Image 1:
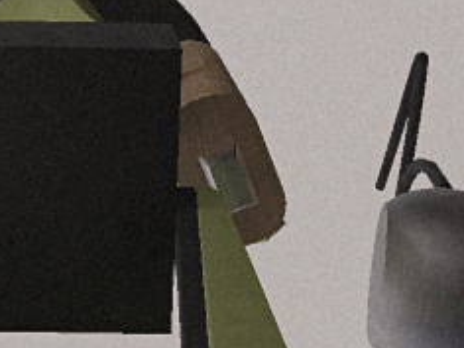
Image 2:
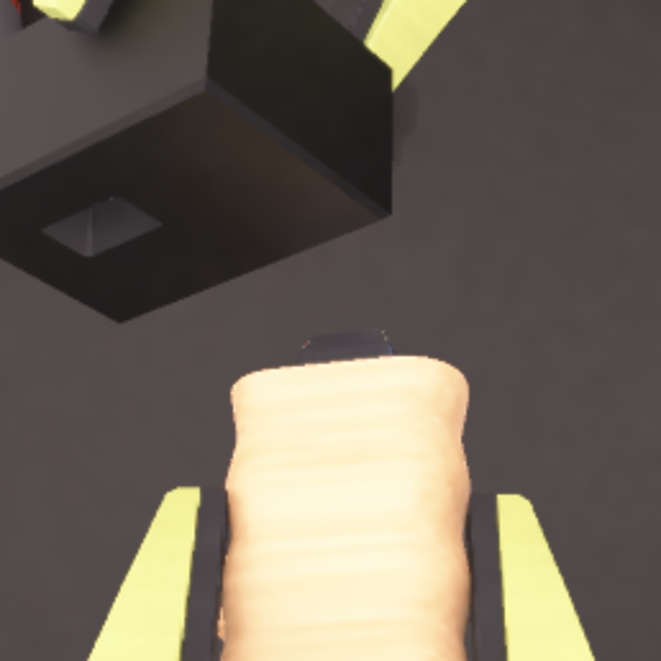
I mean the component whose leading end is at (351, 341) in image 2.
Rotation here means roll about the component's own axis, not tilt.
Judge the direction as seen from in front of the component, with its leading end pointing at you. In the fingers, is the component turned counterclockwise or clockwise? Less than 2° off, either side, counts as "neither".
clockwise
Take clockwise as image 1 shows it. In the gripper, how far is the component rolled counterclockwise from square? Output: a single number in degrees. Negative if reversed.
-15
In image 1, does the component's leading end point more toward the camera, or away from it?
toward
